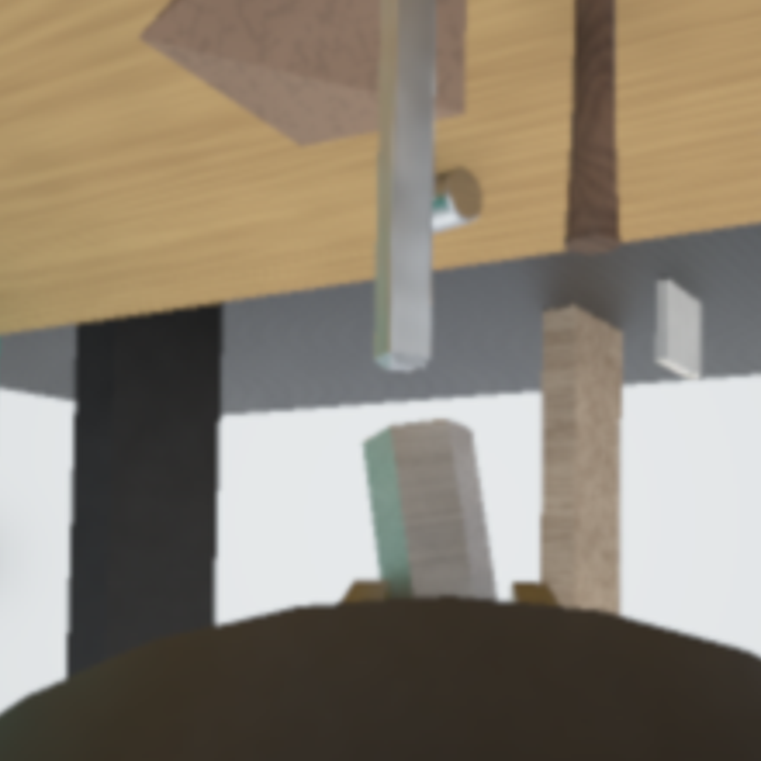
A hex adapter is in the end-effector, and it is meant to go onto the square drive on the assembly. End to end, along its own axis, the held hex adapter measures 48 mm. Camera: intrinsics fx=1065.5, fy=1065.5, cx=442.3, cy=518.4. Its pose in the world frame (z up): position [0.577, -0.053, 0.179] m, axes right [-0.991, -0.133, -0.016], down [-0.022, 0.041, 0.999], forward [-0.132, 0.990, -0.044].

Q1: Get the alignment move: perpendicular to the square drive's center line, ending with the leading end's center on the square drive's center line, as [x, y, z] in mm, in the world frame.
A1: [1.6, 6.8, 0.0]
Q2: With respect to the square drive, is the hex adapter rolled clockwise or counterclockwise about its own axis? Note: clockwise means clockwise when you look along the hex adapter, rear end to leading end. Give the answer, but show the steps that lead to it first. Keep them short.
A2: Across its leading end, its midline runs from (365, 440) to (468, 427)
Matched to the square drive, that would run from (368, 435) to (464, 432)
So it's rolled about 20° counterclockwise
Answer: counterclockwise
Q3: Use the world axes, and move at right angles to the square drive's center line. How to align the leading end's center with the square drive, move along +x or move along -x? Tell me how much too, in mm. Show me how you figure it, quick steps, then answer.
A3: Move right ≈ -2.3 mm, along [-1.00, -0.10, 0.00]
Move farther from the camera ≈ 6.6 mm, along [-0.10, 1.00, 0.00]
x: -2.3 × -1.0 + 6.6 × -0.1 = 1.6 mm
Answer: +x, 1.6 mm
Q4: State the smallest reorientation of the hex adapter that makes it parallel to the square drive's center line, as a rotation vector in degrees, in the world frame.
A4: [-9, 8, 0]
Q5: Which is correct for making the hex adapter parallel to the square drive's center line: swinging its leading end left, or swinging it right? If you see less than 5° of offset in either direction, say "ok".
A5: right
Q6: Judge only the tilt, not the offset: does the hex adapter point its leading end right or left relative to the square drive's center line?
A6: left
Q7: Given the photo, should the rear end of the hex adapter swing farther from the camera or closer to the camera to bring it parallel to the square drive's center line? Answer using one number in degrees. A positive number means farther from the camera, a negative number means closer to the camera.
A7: 8
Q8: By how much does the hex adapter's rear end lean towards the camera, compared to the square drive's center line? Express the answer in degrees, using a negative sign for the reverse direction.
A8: 8
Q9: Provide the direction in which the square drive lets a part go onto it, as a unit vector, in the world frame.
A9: [0.00, 0.00, -1.00]
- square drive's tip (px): (401, 368)
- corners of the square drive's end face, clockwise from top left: (378, 369), (391, 363), (426, 366), (411, 372)
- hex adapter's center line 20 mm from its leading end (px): (437, 580)
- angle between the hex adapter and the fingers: 64°
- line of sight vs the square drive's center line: 79°
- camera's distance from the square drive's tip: 15.2 cm
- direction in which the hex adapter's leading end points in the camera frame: [-0.14, -0.97, 0.18]
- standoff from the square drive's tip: 10.1 mm
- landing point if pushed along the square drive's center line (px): (418, 359)
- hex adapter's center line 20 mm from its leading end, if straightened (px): (414, 583)
